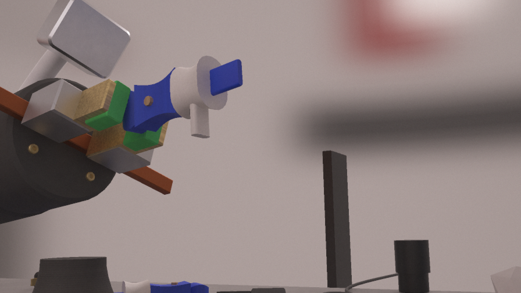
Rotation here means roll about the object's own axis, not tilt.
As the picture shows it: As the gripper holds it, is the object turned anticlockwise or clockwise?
Anticlockwise

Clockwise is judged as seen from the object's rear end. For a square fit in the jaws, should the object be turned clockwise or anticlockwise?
Anticlockwise
